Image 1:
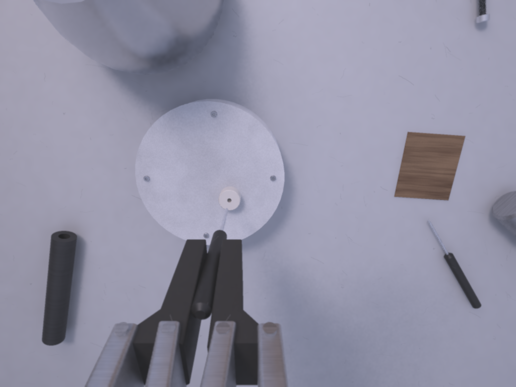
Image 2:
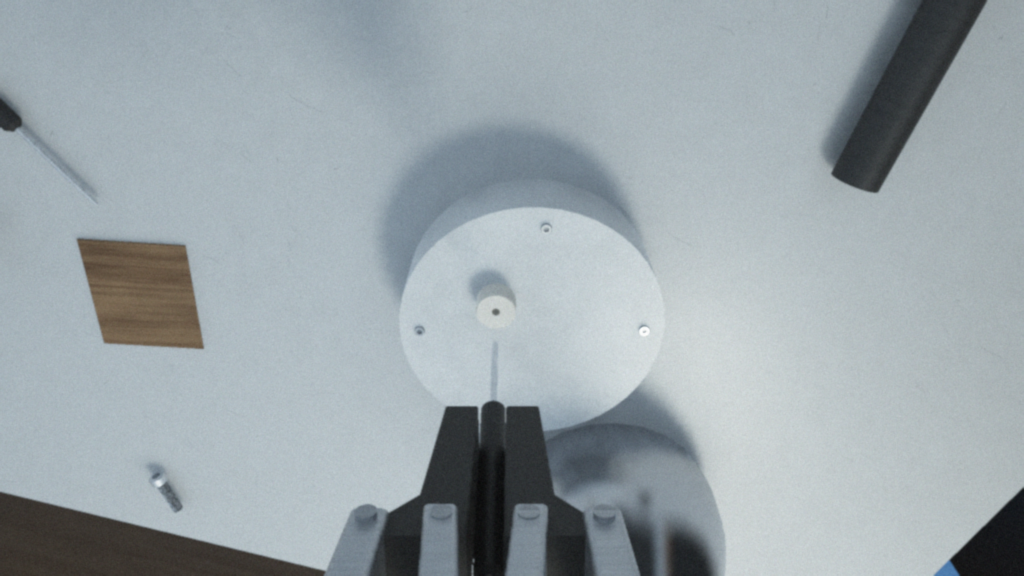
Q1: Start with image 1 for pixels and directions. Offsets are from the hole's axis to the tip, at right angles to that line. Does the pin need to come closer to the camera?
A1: No.
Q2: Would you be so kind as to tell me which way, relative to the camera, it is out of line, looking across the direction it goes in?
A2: Toward the camera
